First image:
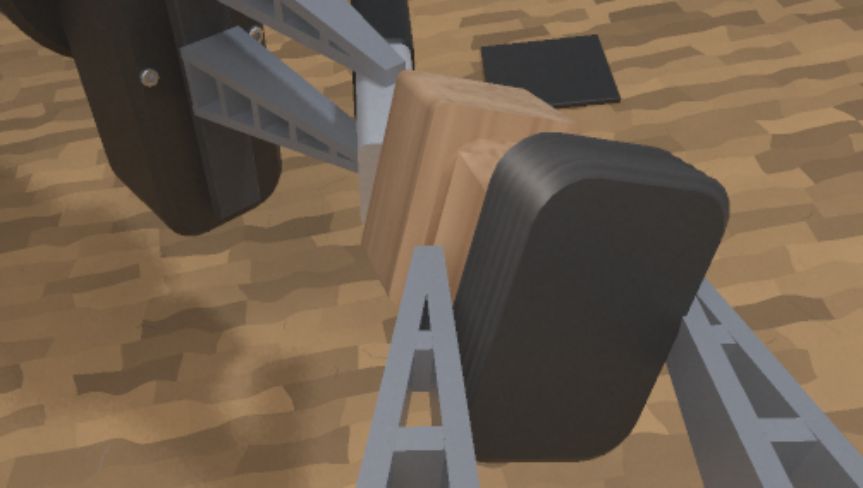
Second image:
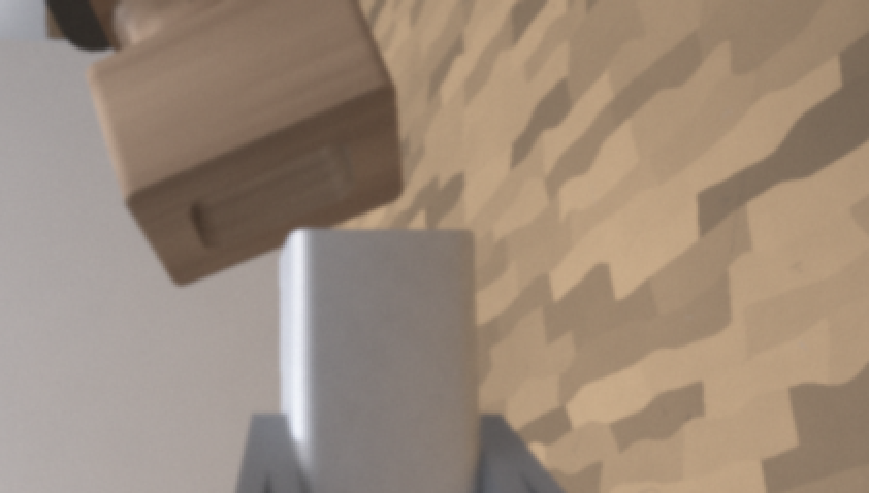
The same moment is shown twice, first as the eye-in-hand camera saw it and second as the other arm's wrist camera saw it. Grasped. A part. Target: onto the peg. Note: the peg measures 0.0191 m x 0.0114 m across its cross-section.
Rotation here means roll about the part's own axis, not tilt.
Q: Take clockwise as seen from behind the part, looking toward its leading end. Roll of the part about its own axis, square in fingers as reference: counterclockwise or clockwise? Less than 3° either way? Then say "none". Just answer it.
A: clockwise

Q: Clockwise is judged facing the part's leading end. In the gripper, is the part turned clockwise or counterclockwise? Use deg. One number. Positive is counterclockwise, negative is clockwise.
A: 12.5

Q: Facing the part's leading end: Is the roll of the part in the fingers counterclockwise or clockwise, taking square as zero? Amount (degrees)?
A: counterclockwise, 12.5°
